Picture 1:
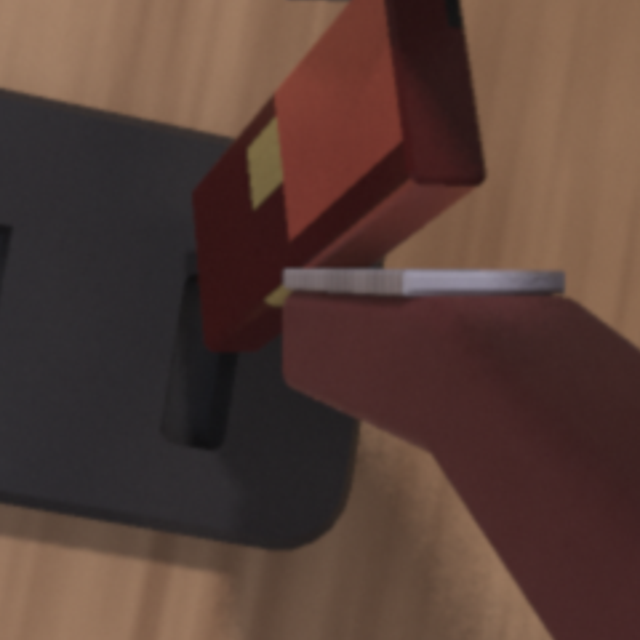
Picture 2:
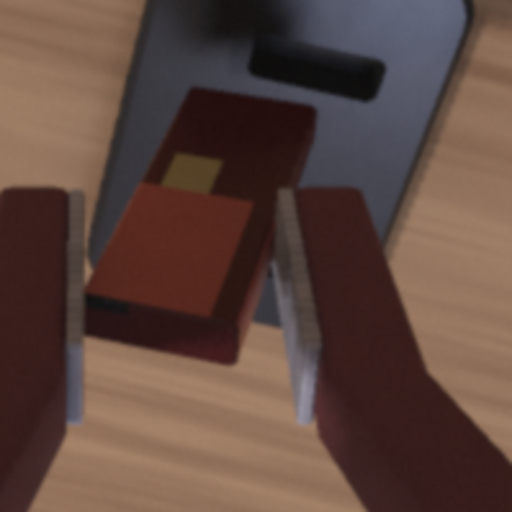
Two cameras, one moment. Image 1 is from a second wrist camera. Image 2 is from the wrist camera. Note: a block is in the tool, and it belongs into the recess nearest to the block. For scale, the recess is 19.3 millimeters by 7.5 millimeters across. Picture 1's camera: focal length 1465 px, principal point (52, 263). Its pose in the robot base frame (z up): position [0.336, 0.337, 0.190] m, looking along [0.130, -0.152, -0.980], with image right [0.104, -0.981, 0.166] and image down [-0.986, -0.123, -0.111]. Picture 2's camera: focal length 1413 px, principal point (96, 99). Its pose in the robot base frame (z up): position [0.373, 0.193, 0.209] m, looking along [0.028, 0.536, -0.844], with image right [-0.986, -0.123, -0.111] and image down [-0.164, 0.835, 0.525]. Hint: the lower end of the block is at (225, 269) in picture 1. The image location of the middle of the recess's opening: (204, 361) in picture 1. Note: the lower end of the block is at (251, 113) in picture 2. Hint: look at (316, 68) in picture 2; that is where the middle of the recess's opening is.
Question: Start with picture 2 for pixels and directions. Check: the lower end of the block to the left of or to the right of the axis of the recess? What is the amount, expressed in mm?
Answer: 9 mm left
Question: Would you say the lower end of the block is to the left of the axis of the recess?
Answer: yes
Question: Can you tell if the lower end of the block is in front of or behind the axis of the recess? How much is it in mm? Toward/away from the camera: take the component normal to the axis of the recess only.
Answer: 0 mm
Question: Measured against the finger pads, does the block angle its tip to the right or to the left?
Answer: right
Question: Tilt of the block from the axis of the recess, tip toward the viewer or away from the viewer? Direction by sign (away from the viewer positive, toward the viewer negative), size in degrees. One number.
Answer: 3
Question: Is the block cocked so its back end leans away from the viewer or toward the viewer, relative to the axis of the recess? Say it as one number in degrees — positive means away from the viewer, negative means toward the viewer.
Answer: -3
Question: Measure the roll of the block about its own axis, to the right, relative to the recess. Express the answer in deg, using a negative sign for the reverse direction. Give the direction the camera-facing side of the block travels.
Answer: -11
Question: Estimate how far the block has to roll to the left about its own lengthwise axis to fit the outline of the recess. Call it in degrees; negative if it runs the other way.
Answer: -11
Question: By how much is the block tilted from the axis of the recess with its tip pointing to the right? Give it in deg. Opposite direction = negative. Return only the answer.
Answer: 11
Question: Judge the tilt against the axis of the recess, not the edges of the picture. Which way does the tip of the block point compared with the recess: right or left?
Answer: Right
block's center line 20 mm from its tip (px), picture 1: (292, 204)
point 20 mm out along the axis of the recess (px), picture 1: (259, 351)
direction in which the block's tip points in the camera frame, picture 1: [-0.20, 0.30, 0.93]
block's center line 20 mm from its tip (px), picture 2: (218, 189)
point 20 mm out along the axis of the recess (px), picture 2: (319, 145)
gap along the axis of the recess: 12 mm
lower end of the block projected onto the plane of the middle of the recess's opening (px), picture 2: (253, 69)
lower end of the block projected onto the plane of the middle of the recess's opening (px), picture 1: (195, 280)
